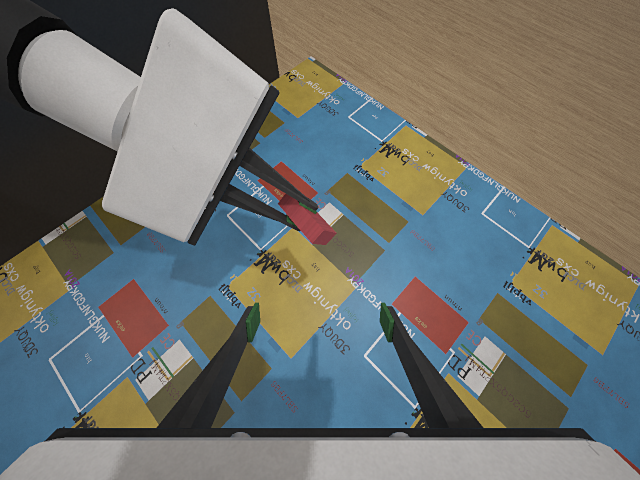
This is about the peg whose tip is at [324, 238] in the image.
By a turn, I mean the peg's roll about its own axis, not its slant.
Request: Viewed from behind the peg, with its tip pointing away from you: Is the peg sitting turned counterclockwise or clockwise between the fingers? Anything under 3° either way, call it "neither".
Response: counterclockwise
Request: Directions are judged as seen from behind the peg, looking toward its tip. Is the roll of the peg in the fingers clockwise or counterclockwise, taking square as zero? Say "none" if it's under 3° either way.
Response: counterclockwise
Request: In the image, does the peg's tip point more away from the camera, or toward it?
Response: toward
